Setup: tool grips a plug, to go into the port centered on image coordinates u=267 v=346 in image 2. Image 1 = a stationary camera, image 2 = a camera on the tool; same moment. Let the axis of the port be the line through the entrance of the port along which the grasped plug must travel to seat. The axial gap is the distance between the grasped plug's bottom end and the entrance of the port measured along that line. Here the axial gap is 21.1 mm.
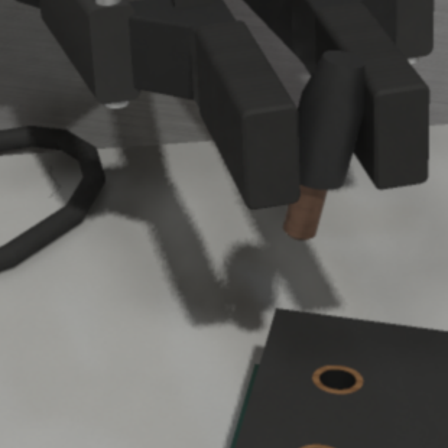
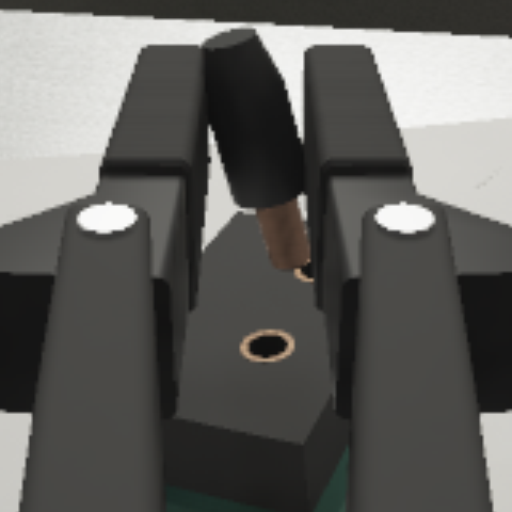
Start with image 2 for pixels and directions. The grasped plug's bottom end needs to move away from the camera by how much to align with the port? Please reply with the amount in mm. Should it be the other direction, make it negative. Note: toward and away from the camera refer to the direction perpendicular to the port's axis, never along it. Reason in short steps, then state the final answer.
Image 2: tip at [292, 262], port at [267, 346]
Image 1: tip at [298, 234], port at [337, 379]
Let g be the gap along the axis, d the offset away from image 2's camera, and s the offset to the right in image 2
s ≈ 4.6 mm
In image 2 it looks 10.4 mm out along the axis: 0.81 g + 0.59 d - 0.01 s = 10.4
In image 1 it looks 22.5 mm out along the axis: 0.83 g - 0.52 d - 0.2 s = 22.5
Solving: g = 21.1 mm, d = -11.3 mm
Answer: 11.3
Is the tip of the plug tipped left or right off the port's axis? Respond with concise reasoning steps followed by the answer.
Tip at [292, 262]
30 mm back along its center line: [231, 47]
If it were straight, that would be at [273, 40]
The difference has a component of 41.9 px left
At about 8.59 px/mm, that's 41.9 / 8.59 = 4.9 mm
Its top leans asin(4.9 / 30) = 9° that way, so its tip points right
Answer: right
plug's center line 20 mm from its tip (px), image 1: [327, 124]
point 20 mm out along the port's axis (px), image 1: [347, 273]
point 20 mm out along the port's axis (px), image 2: [255, 230]
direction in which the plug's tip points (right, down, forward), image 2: [0.25, 0.93, 0.28]
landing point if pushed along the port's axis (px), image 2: [303, 390]
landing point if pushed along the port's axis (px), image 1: [289, 344]
